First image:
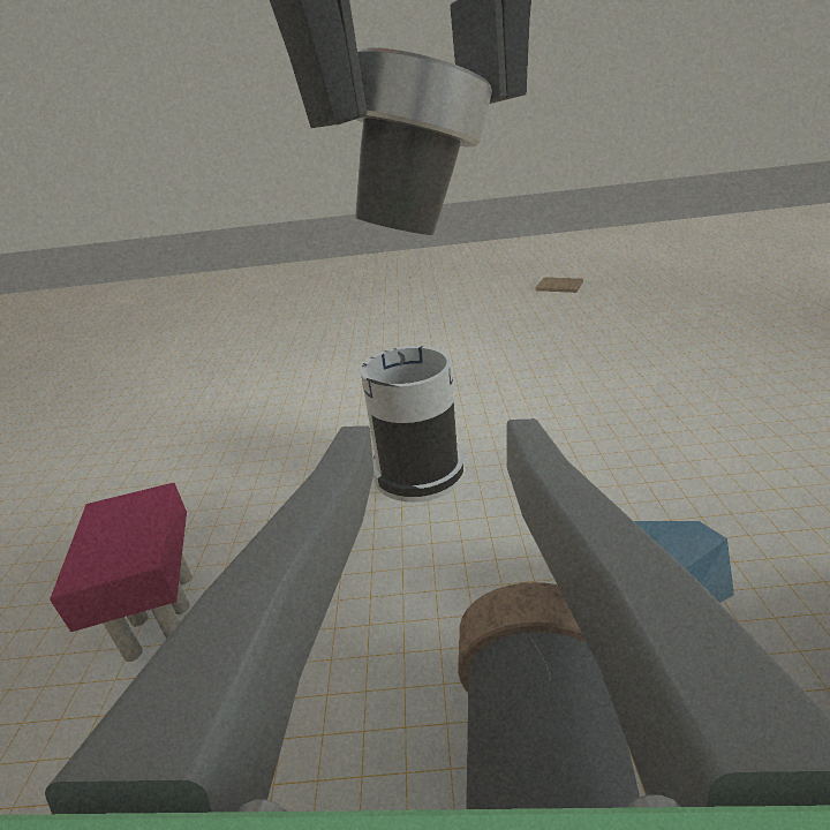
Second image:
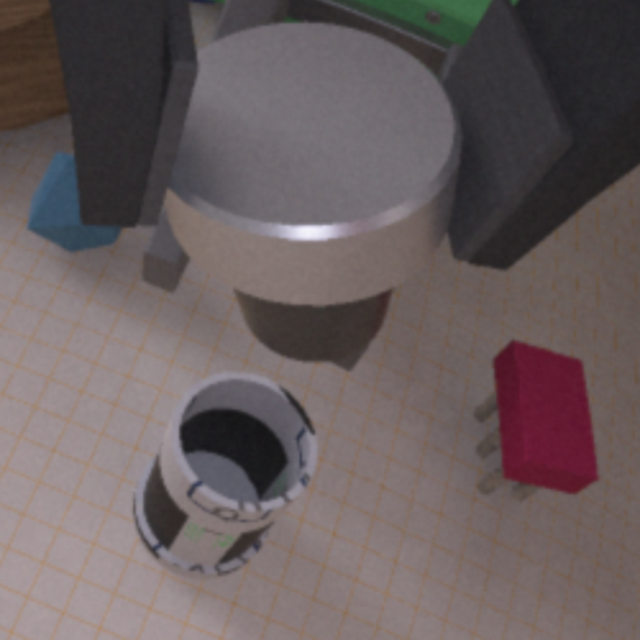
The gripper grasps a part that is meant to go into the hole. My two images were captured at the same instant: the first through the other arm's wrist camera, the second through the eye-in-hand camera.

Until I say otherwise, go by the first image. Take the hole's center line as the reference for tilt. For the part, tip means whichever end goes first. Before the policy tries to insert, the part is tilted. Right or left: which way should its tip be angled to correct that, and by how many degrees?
Right, 18 degrees
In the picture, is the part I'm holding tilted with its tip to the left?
Yes
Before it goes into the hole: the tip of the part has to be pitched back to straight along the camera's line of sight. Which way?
Away from the lens
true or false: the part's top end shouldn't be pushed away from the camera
true
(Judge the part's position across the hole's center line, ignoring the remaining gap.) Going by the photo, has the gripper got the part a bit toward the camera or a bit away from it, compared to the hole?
A bit toward the camera, 2.9 mm.
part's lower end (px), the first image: (394, 225)
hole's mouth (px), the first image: (406, 364)
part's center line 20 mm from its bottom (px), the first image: (408, 152)
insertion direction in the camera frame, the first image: [0.10, 0.86, 0.50]
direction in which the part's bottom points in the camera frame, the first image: [-0.21, 0.90, 0.38]
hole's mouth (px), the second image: (245, 439)
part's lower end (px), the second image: (313, 297)
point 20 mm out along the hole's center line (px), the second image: (272, 394)
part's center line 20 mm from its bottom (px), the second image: (309, 217)
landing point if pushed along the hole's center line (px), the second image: (242, 424)
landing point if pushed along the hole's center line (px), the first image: (411, 367)
